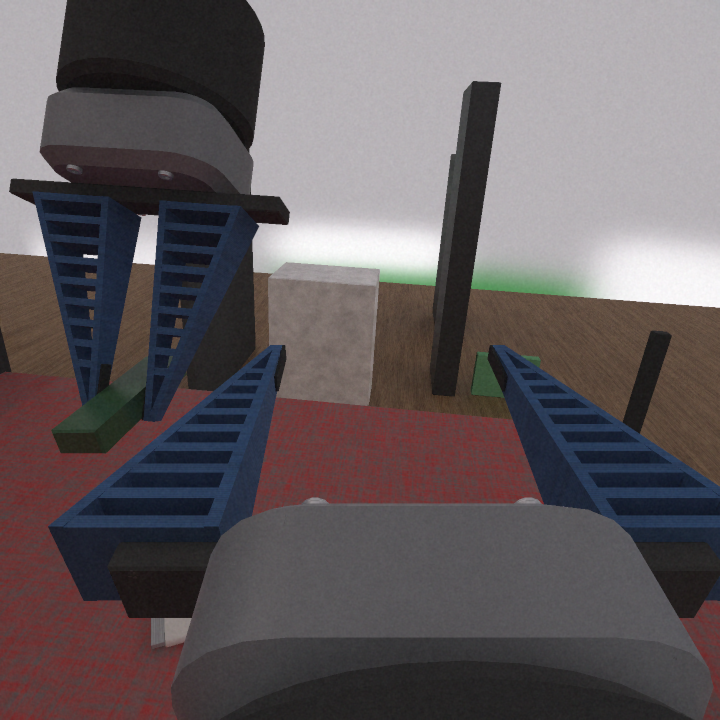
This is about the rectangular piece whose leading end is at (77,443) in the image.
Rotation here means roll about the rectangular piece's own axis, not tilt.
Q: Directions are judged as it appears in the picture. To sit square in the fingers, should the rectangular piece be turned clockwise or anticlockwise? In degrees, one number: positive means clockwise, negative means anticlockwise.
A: 8.9

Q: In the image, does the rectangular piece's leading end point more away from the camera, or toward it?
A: Toward
